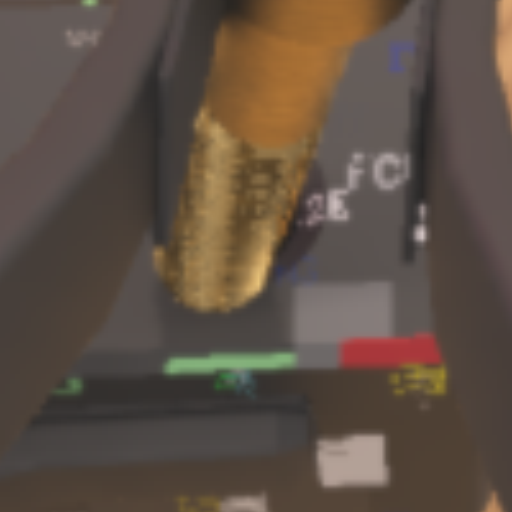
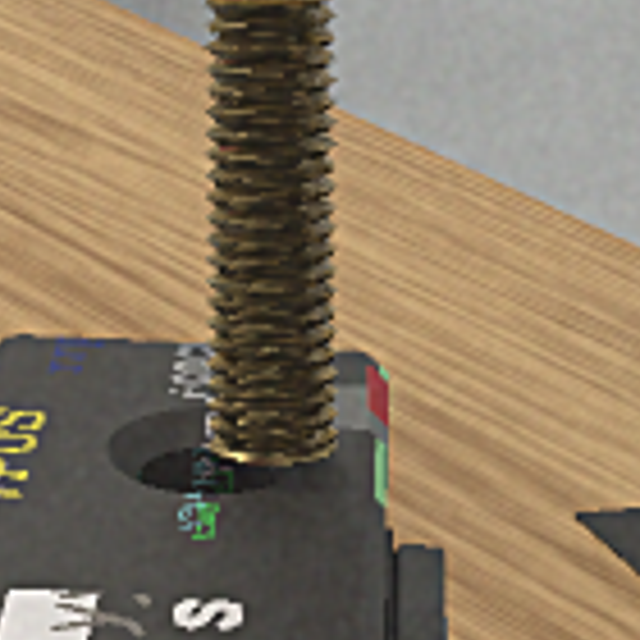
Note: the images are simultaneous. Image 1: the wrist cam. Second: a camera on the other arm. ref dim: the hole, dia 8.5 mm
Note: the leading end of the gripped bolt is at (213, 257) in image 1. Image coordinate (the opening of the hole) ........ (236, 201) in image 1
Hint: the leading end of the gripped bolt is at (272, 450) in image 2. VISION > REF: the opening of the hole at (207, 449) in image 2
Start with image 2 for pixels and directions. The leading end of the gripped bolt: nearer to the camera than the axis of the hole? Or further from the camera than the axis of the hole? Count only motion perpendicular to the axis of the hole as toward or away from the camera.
nearer
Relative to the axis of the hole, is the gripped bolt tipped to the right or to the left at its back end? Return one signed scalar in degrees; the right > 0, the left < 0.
-2
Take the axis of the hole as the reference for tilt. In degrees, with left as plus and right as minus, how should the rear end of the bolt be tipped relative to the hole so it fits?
-2°
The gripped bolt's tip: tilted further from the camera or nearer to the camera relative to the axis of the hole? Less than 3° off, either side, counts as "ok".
nearer
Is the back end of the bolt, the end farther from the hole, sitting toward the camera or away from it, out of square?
Away from it
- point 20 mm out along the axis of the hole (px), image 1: (217, 95)
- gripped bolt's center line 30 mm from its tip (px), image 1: (274, 71)
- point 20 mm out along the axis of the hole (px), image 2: (216, 142)
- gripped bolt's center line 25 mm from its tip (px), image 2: (270, 41)
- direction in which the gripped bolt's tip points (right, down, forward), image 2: [-0.01, 0.99, 0.16]
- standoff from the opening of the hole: 0.8 mm
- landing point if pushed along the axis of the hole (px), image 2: (272, 463)
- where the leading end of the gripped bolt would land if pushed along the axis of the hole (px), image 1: (213, 261)
